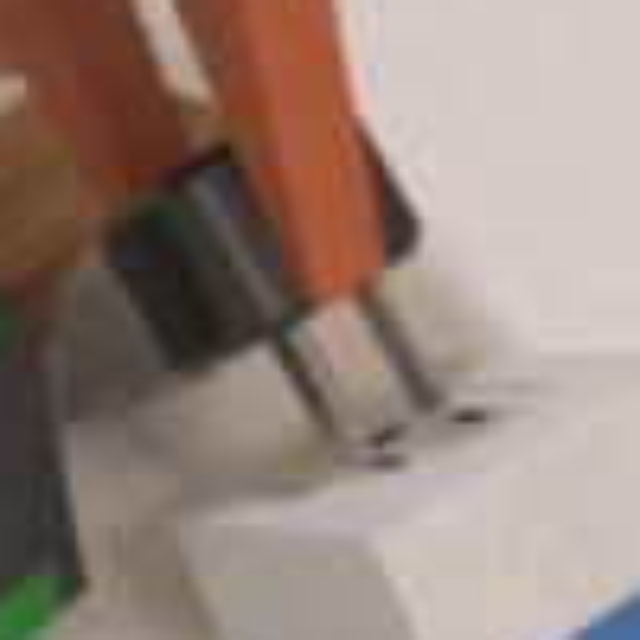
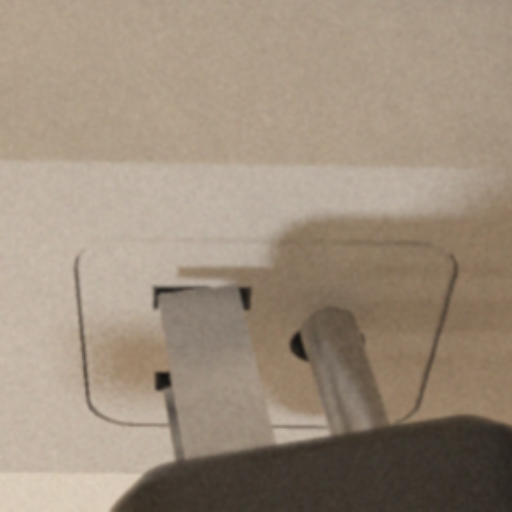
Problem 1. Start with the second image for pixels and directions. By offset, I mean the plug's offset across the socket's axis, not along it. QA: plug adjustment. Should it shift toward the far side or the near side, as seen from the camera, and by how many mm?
Far side, 3.9 mm
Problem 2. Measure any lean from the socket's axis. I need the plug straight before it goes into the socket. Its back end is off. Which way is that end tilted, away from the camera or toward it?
Toward the camera.
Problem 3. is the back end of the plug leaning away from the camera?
no
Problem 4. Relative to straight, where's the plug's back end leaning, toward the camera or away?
It's leaning toward the camera.
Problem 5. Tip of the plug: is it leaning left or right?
Left.
